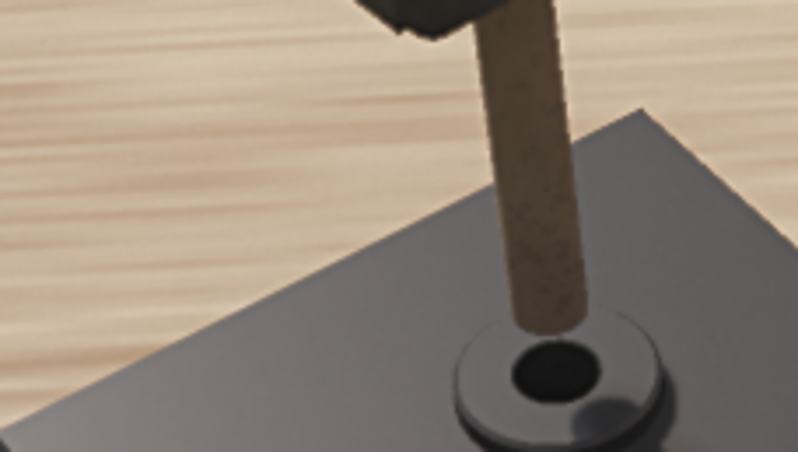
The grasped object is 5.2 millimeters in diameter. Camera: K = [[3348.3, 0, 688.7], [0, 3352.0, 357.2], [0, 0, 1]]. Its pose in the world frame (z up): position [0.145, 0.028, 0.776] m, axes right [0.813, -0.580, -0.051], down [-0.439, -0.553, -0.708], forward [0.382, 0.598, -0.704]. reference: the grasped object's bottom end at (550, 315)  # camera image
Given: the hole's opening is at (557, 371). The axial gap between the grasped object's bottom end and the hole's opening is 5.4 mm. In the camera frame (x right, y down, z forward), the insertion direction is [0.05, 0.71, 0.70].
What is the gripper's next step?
It's lined up and straight, so slide it straight in.
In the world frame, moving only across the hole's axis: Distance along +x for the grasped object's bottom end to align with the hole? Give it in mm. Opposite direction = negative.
0.0
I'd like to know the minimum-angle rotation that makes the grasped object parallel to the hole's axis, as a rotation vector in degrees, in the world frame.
[0, 0, 0]
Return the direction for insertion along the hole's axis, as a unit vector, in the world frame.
[0.00, 0.00, -1.00]
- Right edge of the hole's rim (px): (601, 366)
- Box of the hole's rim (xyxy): [512, 340, 601, 403]
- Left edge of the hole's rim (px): (512, 376)
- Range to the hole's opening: 22.8 cm
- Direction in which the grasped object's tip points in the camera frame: [0.06, 0.70, 0.71]
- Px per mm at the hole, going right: 14.7
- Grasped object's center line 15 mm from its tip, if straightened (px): (531, 146)
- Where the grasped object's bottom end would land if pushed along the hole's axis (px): (557, 372)
